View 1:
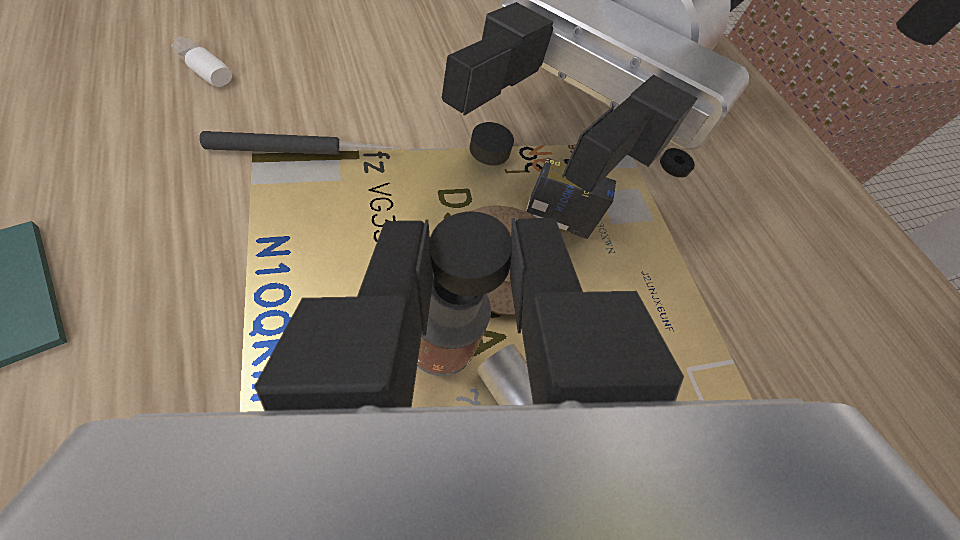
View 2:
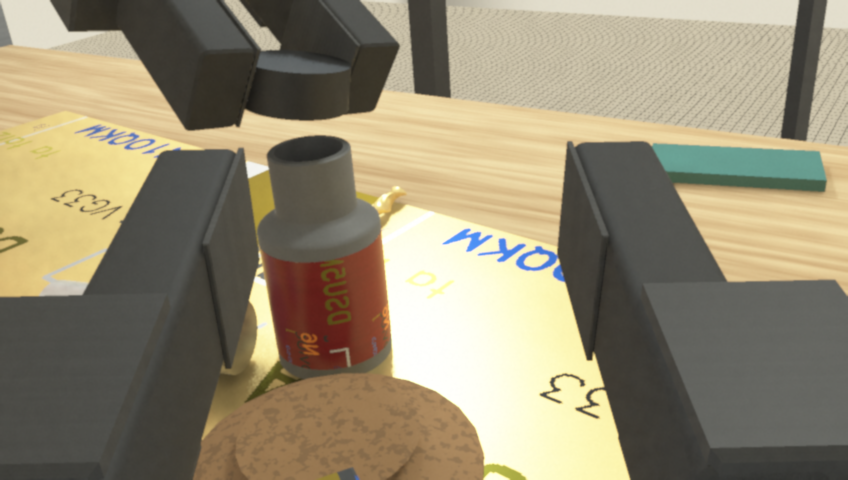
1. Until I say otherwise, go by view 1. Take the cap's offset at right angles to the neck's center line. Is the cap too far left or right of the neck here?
right
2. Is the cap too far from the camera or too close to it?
Too far from the camera, by 2 mm.
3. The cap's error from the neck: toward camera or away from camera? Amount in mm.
Away from camera, 2 mm.
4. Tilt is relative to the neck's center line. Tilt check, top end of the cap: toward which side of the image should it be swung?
Right
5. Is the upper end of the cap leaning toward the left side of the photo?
Yes
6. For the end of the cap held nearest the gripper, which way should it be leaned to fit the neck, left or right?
right
